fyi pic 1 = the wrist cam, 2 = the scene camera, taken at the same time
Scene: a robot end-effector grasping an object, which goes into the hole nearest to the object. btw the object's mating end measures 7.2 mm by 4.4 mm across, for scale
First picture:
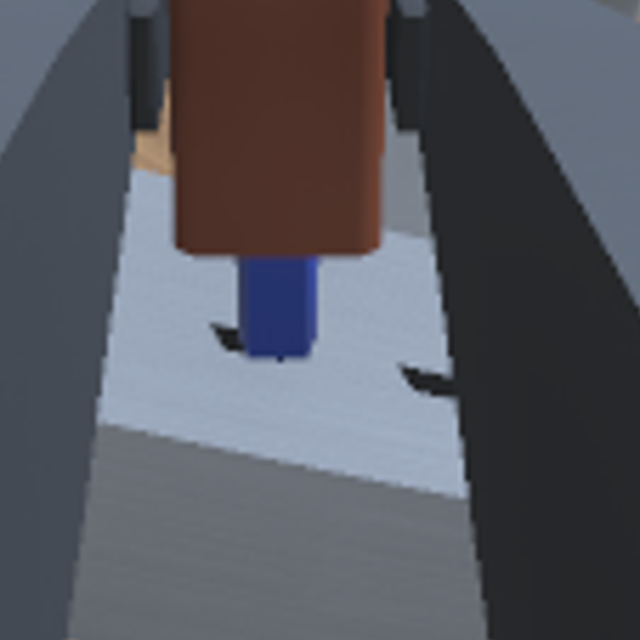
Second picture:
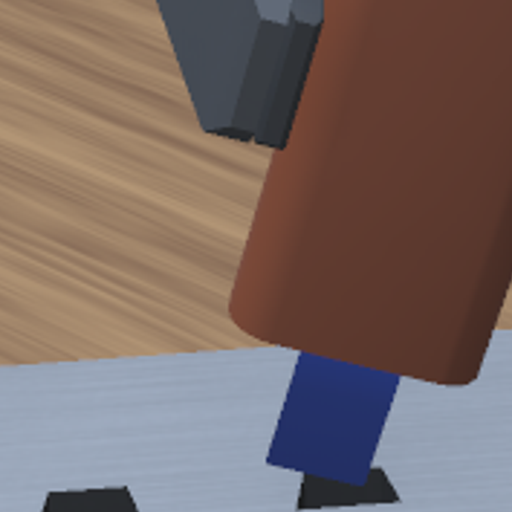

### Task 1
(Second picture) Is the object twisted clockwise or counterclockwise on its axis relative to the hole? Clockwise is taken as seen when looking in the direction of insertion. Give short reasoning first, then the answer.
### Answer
Across its tip, its midline runs from (266, 447) to (362, 470)
Matched to the hole, that would run from (266, 450) to (361, 467)
So it's rolled about 6° clockwise
Answer: clockwise
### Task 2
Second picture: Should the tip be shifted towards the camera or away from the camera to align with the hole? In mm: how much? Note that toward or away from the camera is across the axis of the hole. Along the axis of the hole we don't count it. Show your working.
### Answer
The second picture: tip at (314, 458), hole at (345, 487)
The first picture: tip at (277, 349), hole at (250, 343)
Let g be the gap along the axis, d the offset away from the second picture's camera, and s the offset to the right in the second picture
s ≈ -2.1 mm
In the second picture it looks 2.1 mm out along the axis: 0.83 g + 0.56 d = 2.1
In the first picture it looks 0.3 mm out along the axis: 0.9 g - 0.43 d - 0.07 s = 0.3
Solving: g = 1.1 mm, d = 2.0 mm
Answer: towards, 2.0 mm
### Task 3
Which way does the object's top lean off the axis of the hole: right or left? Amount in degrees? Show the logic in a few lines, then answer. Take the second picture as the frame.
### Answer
Tip at (314, 458)
30 mm back along its center line: (433, 92)
If it were straight, that would be at (297, 77)
The difference has a component of 135.7 px right
At about 15.24 px/mm, that's 135.7 / 15.24 = 8.9 mm
Its top leans asin(8.9 / 30) = 17° that way, so its tip points left
Answer: right, 17°
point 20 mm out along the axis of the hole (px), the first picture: (318, 144)
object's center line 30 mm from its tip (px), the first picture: (277, 24)
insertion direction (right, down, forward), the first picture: [-0.30, 0.92, 0.27]
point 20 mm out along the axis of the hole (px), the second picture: (336, 241)
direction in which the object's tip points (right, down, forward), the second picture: [-0.30, 0.76, 0.57]
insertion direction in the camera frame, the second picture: [0.00, 0.79, 0.61]
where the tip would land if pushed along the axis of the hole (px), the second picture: (314, 472)
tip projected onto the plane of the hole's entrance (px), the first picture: (273, 360)
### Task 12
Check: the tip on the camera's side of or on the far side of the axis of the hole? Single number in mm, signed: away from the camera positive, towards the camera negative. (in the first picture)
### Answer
-1.7
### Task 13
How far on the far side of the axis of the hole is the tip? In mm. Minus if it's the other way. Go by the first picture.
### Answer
-1.7
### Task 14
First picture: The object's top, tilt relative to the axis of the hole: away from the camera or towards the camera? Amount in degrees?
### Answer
towards, 3°
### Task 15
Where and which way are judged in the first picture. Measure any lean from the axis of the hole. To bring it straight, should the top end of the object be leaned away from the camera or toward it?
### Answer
Lean it 3 degrees away from the camera.
